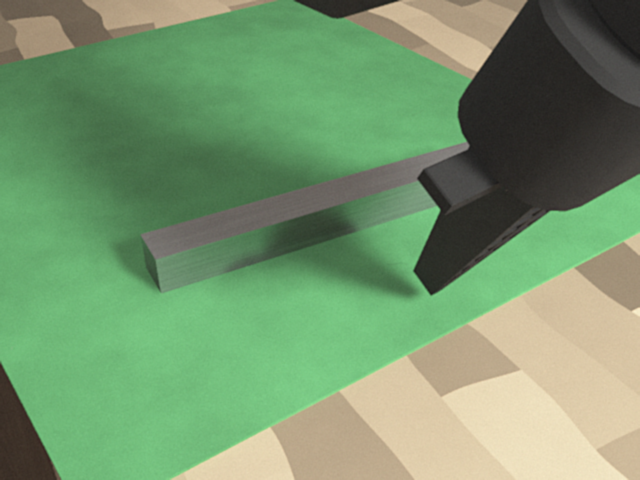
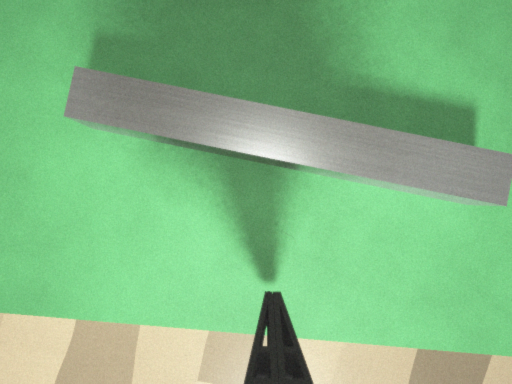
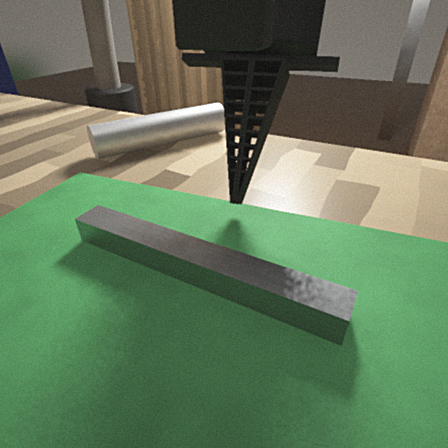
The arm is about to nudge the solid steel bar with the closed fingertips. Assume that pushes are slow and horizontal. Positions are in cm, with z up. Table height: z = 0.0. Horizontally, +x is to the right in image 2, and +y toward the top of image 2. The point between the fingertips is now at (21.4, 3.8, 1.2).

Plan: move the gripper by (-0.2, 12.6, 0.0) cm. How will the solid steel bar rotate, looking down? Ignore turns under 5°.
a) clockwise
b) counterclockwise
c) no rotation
a

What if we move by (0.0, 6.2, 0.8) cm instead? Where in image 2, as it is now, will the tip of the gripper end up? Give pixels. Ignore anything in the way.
(273, 163)

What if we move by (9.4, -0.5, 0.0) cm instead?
(482, 314)
